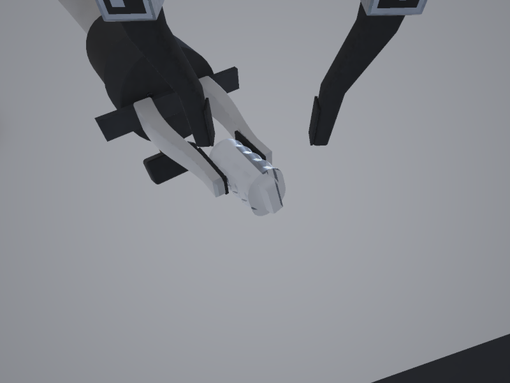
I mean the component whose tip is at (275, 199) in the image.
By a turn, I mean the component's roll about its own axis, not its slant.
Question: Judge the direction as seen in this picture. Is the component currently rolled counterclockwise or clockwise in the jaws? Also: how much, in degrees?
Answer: 8.7° counterclockwise
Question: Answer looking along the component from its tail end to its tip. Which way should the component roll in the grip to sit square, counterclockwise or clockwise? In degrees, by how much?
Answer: 8.7° counterclockwise
